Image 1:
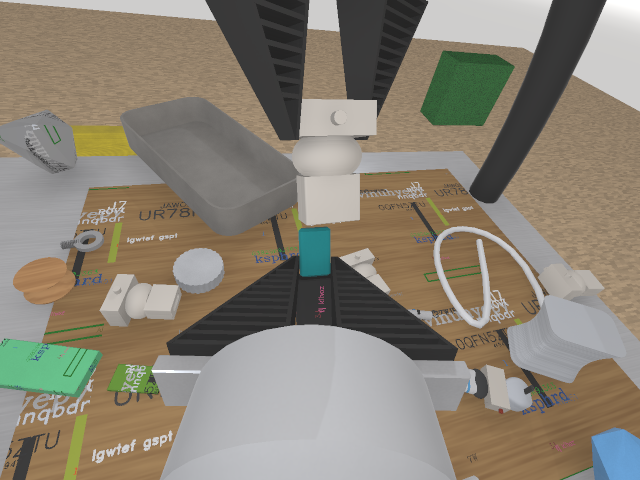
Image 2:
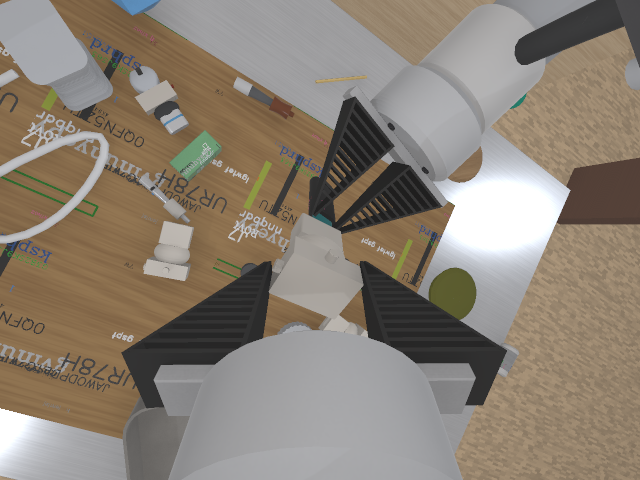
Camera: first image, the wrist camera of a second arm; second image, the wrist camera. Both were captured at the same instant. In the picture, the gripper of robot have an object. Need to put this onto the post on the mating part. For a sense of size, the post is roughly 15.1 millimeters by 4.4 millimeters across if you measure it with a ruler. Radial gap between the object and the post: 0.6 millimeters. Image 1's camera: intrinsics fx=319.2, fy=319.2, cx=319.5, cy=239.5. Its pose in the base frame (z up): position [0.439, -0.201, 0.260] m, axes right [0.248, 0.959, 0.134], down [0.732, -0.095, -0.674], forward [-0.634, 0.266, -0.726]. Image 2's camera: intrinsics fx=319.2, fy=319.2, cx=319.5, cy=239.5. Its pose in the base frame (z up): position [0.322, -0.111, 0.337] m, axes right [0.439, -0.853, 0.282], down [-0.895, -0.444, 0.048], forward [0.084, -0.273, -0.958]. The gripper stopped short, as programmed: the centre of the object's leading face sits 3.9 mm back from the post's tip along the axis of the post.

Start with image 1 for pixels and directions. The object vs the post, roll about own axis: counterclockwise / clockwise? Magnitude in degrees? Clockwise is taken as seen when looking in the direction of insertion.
counterclockwise, 9°
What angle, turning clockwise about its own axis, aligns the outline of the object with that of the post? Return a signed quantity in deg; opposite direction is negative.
+9
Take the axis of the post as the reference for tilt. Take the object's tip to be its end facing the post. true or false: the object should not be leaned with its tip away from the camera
false
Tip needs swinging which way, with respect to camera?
Away from the camera.
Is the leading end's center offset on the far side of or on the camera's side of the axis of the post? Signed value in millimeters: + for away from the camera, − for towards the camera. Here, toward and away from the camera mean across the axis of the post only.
-1
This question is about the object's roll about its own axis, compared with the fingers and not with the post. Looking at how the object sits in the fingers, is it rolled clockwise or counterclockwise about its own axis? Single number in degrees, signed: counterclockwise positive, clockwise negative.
-29
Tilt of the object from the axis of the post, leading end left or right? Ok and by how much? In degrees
right, 1°
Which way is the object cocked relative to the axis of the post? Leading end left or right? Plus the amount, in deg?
right, 1°
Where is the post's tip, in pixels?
(314, 227)
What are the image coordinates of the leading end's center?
(328, 219)
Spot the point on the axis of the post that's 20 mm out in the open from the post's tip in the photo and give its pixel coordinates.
(313, 184)
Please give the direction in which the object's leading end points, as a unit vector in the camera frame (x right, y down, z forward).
[0.03, 0.96, 0.26]
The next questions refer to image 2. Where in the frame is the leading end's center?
(316, 231)
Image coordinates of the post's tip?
(322, 236)
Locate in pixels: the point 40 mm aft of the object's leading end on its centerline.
(315, 275)
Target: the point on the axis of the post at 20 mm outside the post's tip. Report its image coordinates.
(323, 255)
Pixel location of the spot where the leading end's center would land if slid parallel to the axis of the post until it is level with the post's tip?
(316, 228)
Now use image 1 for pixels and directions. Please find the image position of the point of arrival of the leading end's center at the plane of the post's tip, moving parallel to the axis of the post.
(328, 228)
